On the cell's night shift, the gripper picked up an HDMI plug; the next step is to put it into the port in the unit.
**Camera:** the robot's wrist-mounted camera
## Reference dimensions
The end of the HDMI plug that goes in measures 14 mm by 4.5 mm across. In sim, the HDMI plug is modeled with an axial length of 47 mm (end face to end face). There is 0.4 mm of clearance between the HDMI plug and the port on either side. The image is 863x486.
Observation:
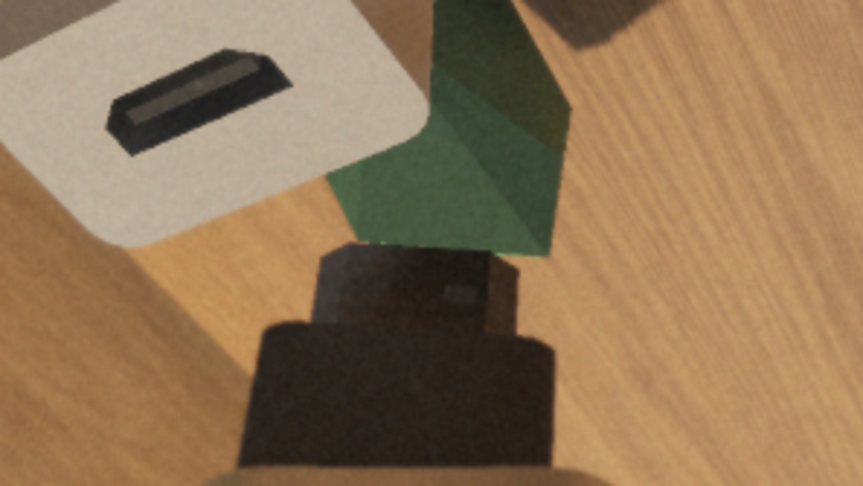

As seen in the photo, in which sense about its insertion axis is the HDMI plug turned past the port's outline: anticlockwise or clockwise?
clockwise

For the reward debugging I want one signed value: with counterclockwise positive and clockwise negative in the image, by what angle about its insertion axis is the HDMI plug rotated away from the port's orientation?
-31.2°

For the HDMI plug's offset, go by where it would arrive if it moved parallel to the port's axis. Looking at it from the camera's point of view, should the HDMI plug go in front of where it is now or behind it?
front

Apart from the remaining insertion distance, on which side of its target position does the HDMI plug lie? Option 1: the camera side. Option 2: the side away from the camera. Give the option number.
2
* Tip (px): [419, 264]
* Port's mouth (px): [189, 99]
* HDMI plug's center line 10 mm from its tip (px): [407, 379]
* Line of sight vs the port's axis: 43.1°
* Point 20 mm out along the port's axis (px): [142, 313]
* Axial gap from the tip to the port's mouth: 8 mm
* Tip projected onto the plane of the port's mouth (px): [423, 185]
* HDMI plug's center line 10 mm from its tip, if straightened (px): [414, 376]
